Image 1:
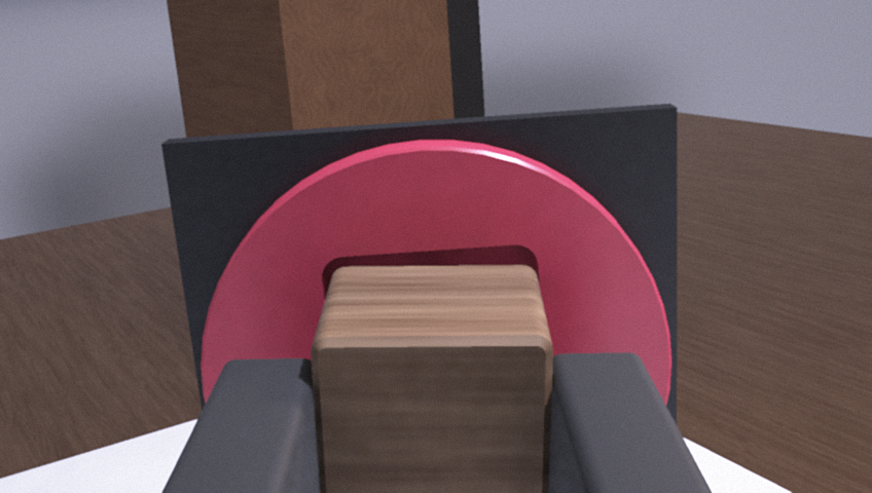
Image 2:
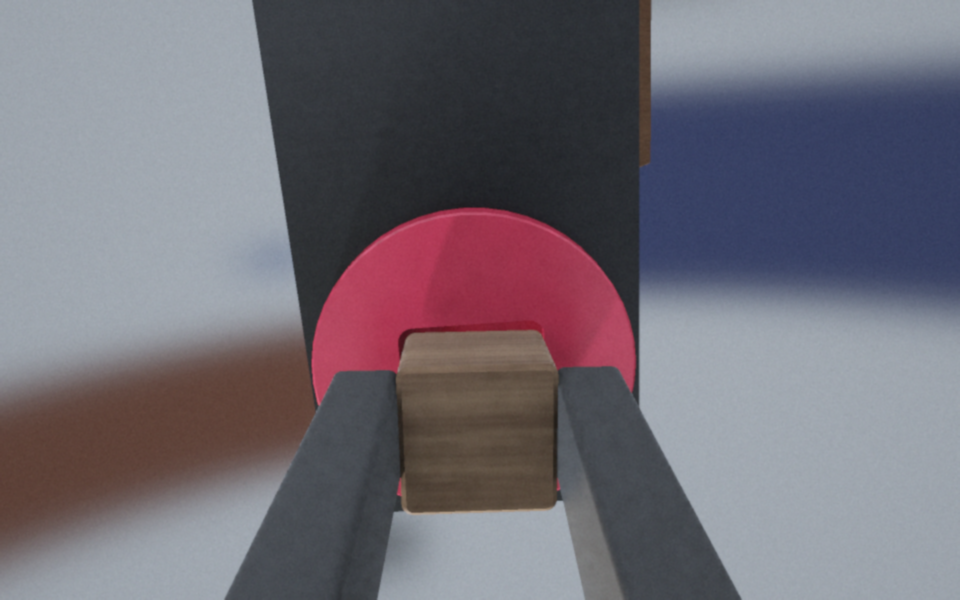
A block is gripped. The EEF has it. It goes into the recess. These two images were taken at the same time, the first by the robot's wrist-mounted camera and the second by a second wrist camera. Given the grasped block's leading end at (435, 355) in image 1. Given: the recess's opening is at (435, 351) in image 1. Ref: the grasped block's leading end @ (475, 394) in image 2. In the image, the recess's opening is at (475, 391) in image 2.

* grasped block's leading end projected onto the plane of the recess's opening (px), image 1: (435, 351)
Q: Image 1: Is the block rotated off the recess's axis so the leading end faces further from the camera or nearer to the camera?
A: nearer
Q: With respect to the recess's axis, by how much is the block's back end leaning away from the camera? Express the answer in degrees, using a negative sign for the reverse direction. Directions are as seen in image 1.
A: 4.2
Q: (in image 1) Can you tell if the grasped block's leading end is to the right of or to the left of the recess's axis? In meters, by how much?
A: 0.000 m
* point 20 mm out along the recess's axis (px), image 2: (475, 438)
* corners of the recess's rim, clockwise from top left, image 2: (396, 329), (543, 319), (549, 450), (410, 460)
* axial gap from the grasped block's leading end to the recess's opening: 0.001 m
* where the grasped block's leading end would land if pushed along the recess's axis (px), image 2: (475, 392)
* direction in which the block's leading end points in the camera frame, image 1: [0.01, -0.36, 0.93]
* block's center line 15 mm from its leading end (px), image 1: (434, 408)
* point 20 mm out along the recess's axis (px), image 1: (437, 413)
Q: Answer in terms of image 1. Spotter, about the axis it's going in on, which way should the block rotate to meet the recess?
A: Counterclockwise
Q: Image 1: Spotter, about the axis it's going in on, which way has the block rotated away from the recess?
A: Clockwise
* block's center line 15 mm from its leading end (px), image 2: (477, 423)
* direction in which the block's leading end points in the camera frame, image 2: [-0.03, -0.21, 0.98]
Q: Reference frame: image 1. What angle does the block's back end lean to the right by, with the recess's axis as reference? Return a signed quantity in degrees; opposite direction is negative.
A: -1.3
